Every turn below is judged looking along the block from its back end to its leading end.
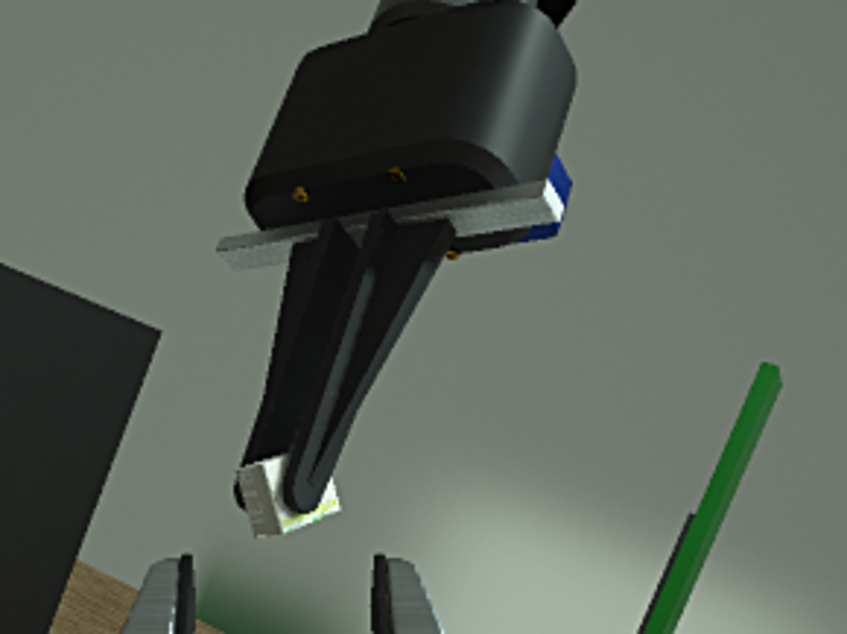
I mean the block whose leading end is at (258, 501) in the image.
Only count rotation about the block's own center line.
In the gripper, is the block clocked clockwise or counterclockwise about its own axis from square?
Clockwise
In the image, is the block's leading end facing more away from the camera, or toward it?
Toward
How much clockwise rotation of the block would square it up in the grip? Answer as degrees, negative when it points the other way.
-9
